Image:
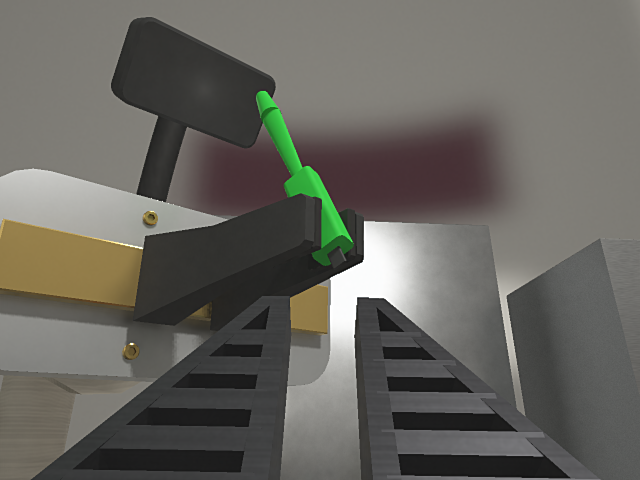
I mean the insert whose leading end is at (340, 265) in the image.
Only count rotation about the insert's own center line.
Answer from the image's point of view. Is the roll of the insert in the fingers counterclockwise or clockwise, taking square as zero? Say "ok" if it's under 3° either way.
Clockwise
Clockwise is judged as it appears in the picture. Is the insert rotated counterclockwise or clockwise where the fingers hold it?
Clockwise
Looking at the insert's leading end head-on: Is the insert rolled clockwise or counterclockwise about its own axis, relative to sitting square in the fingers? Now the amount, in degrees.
Clockwise, 19°
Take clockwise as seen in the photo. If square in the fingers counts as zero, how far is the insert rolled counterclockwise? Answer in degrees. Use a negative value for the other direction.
-19
